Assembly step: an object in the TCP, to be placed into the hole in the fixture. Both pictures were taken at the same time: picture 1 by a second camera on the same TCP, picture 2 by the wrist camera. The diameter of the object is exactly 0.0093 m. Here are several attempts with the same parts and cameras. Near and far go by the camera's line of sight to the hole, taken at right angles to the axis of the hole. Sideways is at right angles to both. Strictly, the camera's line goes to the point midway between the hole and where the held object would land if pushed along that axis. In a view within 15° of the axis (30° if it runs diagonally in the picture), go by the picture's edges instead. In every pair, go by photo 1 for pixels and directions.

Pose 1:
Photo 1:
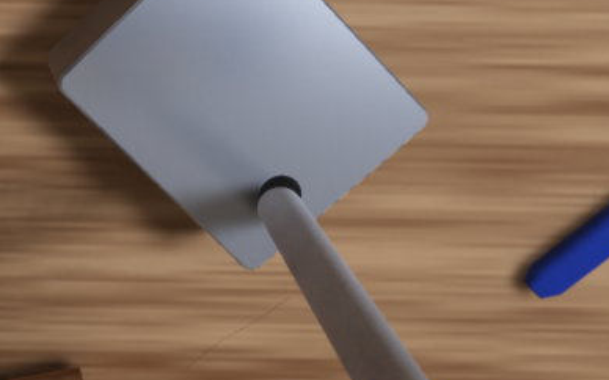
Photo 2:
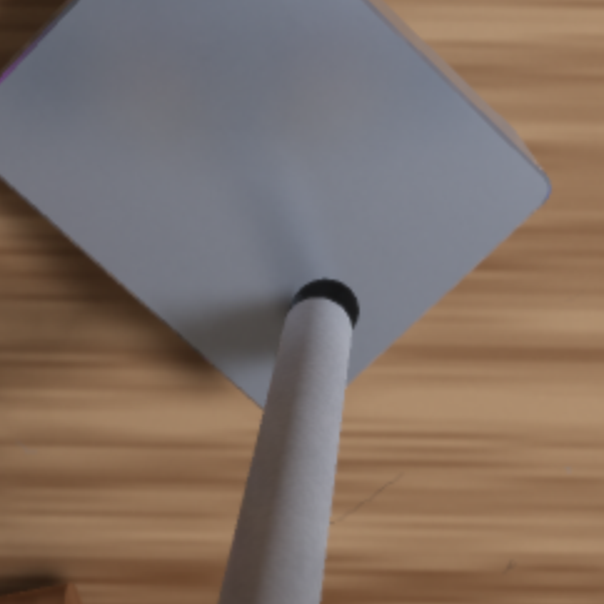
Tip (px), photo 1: (279,207)
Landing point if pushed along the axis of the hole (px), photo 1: (274,201)
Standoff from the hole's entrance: 3.2 mm

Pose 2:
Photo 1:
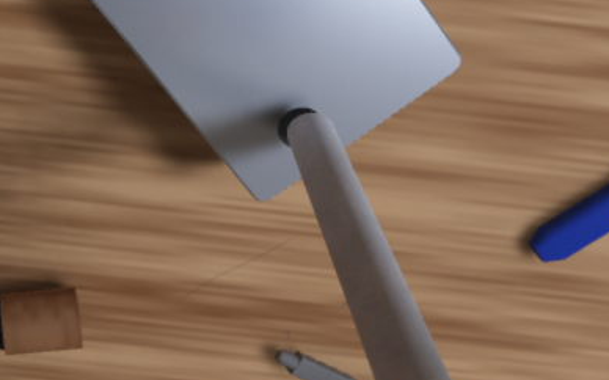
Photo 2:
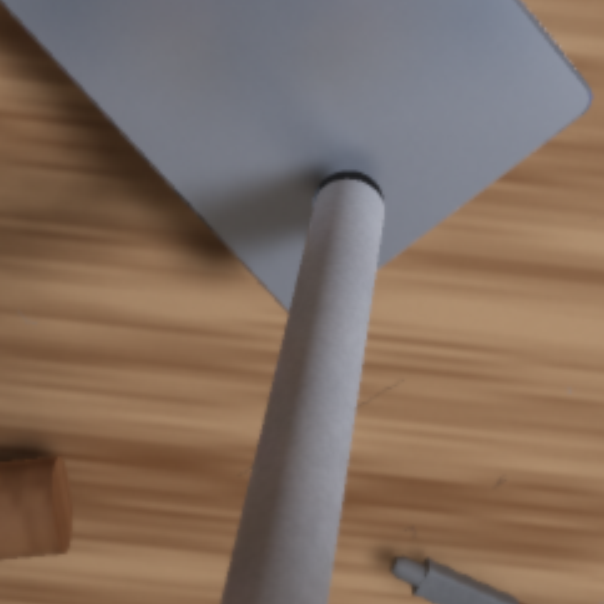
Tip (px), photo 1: (310,132)
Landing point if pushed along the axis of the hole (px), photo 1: (300,122)
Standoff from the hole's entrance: 5.8 mm

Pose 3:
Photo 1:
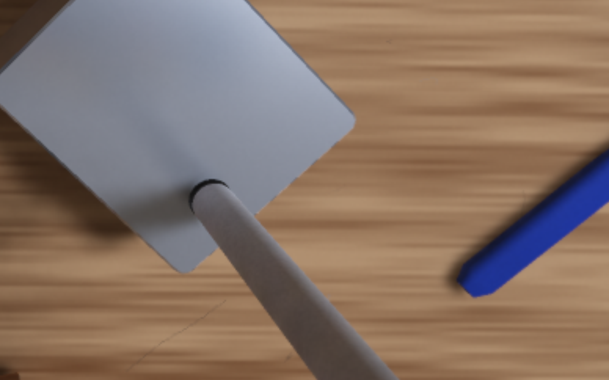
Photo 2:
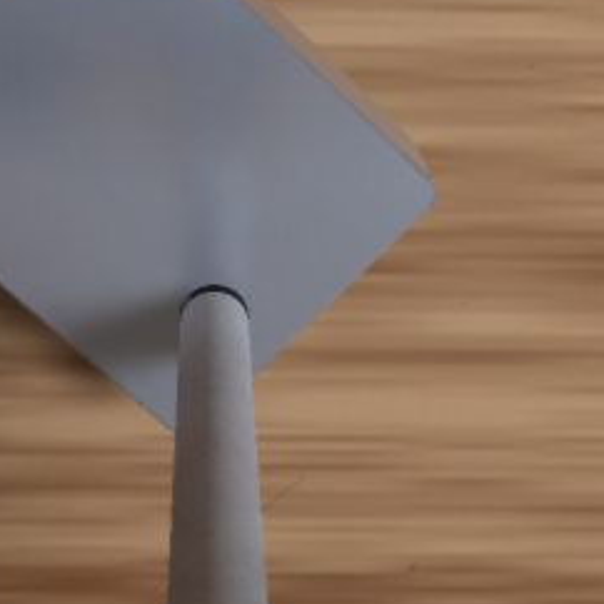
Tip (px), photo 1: (213,203)
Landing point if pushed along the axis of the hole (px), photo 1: (210,199)
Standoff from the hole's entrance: 2.3 mm

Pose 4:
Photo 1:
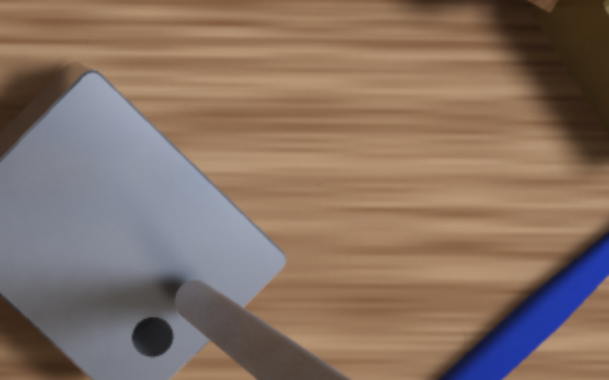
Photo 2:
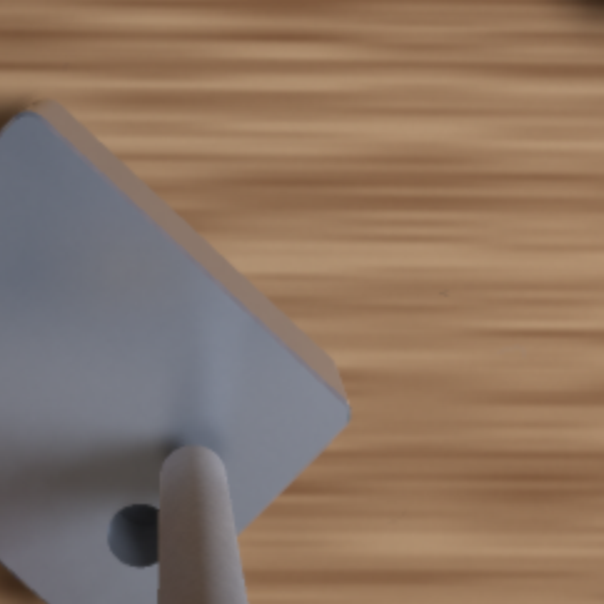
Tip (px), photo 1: (195,300)
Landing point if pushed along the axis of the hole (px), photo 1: (187,291)
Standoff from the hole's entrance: 5.8 mm
